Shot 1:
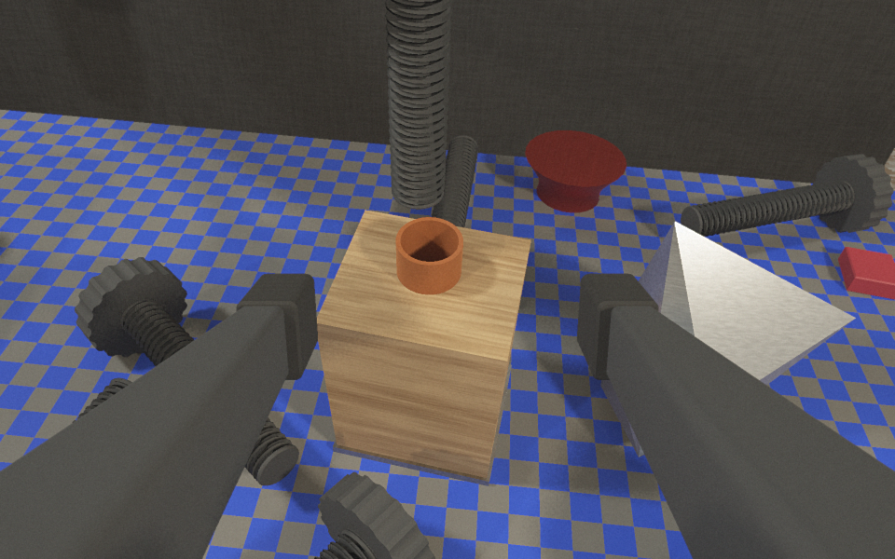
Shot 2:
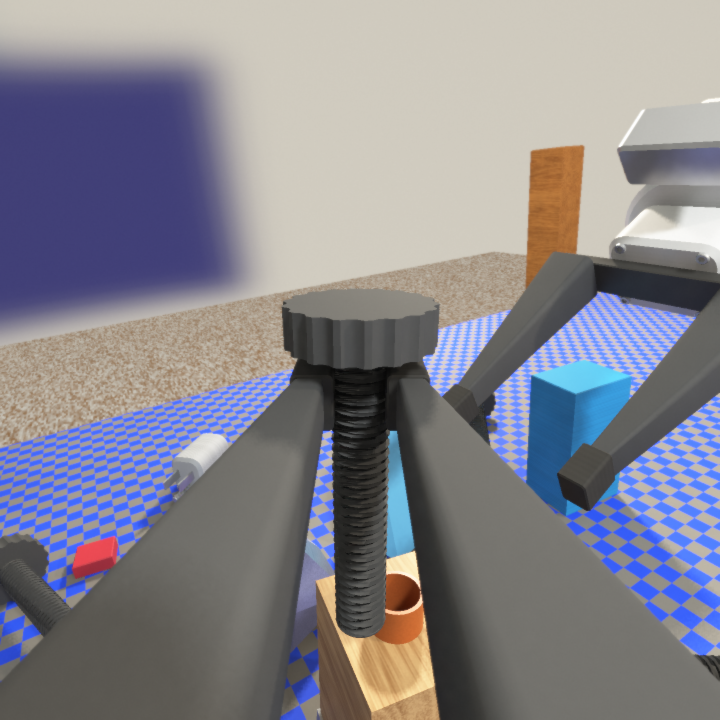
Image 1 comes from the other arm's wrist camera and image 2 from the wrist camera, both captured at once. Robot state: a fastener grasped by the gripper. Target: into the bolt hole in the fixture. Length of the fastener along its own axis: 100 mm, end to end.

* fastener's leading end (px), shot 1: (418, 193)
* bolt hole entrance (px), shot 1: (429, 240)
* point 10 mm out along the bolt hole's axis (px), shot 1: (430, 214)
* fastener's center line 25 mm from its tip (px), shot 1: (418, 122)
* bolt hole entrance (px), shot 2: (396, 591)
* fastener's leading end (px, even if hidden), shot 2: (360, 618)
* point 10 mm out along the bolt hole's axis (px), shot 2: (396, 567)
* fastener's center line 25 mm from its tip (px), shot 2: (360, 552)
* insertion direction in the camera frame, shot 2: [0.00, 0.95, 0.32]
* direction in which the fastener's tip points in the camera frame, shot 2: [0.00, 0.95, 0.32]
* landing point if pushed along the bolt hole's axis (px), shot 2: (360, 623)
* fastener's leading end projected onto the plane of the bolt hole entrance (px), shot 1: (418, 199)

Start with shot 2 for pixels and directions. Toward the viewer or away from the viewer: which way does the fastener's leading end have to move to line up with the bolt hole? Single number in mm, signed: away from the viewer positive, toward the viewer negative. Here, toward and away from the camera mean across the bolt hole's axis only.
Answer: +13.6

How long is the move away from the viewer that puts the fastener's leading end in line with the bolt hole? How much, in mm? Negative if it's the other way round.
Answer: +13.6

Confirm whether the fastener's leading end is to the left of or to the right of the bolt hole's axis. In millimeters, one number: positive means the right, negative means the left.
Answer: -11.5

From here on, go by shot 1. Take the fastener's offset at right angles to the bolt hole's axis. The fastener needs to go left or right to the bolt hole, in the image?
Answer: Right

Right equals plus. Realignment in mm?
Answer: 3.5 mm
